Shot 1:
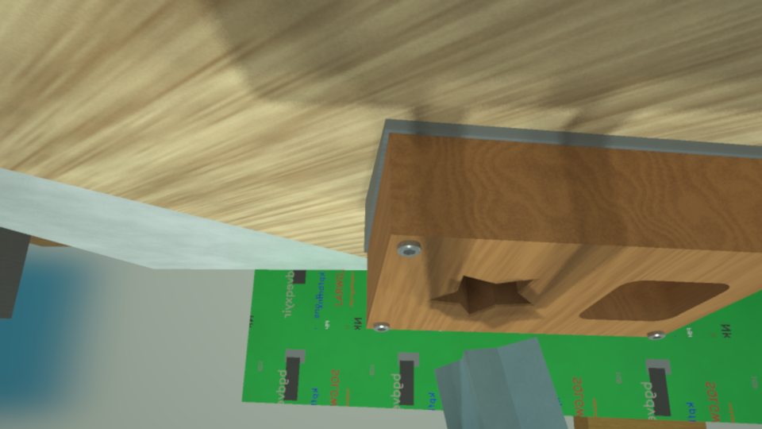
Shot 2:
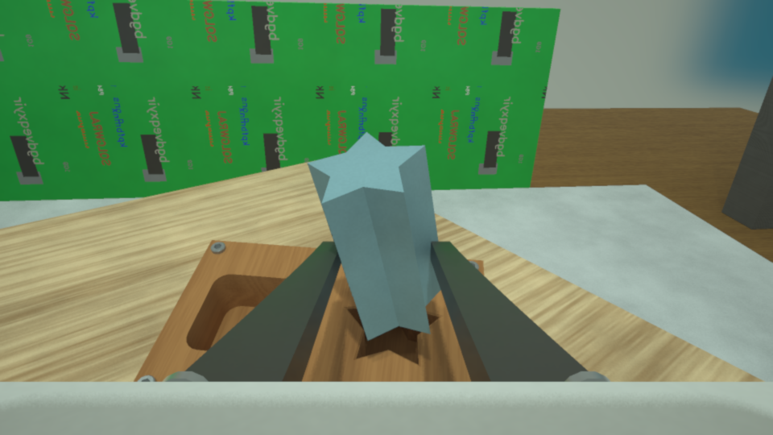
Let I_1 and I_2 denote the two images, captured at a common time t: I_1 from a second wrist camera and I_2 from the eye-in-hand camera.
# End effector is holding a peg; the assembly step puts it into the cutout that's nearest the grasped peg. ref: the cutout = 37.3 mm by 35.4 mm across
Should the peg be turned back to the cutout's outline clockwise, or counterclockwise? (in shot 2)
clockwise

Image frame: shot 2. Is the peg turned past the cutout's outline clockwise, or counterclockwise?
counterclockwise

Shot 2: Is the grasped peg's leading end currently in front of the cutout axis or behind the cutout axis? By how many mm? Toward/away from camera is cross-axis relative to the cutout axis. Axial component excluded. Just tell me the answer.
in front, 6 mm

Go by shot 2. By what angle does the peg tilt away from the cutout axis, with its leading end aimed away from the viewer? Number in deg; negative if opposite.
-1

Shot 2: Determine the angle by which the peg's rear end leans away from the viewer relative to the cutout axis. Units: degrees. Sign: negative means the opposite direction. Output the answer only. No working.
1

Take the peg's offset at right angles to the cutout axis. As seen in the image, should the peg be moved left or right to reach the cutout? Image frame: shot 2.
Left

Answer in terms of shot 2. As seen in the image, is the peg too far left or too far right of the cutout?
Too far right

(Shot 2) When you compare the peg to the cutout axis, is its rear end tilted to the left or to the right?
left
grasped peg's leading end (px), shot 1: (490, 355)
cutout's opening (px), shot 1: (485, 296)
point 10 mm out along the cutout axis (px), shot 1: (488, 326)
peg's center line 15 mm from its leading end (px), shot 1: (505, 408)
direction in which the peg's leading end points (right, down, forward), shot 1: [-0.17, -0.85, 0.49]
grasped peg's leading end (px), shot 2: (398, 303)
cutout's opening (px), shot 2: (391, 324)
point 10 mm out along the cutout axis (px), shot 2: (391, 308)
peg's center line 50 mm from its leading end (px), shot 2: (370, 190)
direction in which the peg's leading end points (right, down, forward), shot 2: [0.17, 0.75, 0.64]
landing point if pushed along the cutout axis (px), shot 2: (397, 337)
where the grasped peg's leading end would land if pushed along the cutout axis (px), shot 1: (481, 290)

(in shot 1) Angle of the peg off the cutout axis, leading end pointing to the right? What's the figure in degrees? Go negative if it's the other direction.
-9

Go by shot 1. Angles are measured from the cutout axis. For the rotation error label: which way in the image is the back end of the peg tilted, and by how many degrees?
Right, 9°
